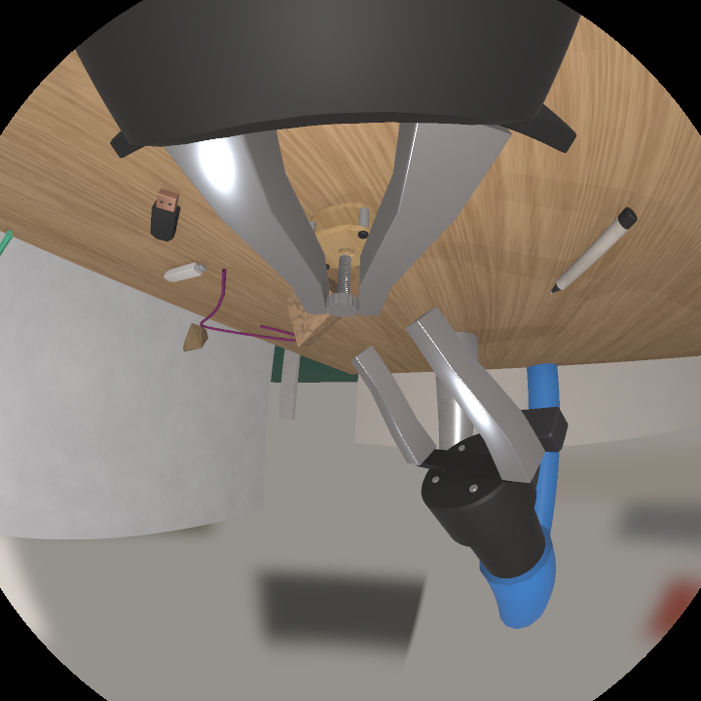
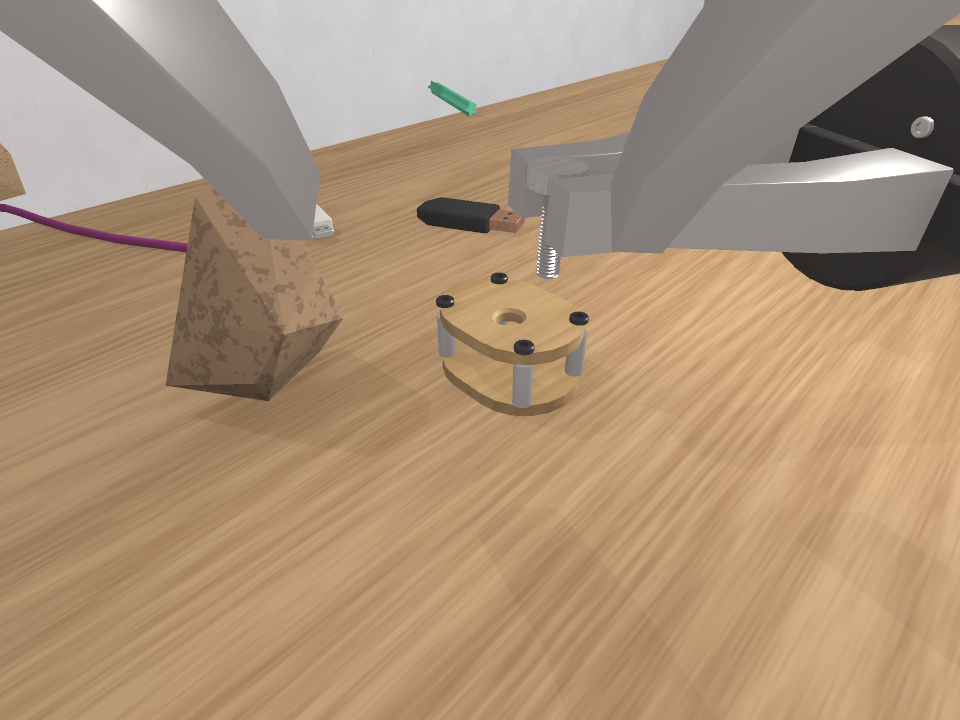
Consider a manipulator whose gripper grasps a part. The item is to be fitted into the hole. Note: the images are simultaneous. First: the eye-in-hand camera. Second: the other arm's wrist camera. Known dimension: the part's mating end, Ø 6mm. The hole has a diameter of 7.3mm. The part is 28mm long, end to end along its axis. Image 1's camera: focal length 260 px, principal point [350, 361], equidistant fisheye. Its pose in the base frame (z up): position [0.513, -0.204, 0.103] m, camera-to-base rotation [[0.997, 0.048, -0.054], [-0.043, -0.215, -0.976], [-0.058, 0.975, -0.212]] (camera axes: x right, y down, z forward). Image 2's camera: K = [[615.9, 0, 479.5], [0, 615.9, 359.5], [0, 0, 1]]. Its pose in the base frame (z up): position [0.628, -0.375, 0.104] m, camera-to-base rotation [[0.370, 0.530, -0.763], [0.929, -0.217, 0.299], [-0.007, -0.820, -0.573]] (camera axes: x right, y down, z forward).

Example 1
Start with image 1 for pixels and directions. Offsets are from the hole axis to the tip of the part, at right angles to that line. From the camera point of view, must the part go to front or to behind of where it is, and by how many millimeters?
To behind, 10.2 mm

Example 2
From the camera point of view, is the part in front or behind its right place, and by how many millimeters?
In front, 10.2 mm

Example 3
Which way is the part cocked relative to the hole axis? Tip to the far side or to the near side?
far side

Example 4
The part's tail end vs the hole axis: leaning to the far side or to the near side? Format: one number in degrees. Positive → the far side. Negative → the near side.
-2
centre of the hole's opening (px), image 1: [346, 252]
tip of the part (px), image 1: [345, 257]
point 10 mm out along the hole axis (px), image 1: [345, 268]
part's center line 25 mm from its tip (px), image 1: [342, 303]
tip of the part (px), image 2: [547, 274]
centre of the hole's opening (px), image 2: [509, 316]
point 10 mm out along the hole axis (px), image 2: [510, 282]
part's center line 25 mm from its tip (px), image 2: [557, 178]
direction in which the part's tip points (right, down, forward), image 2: [-0.03, 0.82, 0.58]
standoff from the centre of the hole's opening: 10.7 mm
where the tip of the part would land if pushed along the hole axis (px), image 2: [545, 310]
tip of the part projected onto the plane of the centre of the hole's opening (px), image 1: [346, 240]
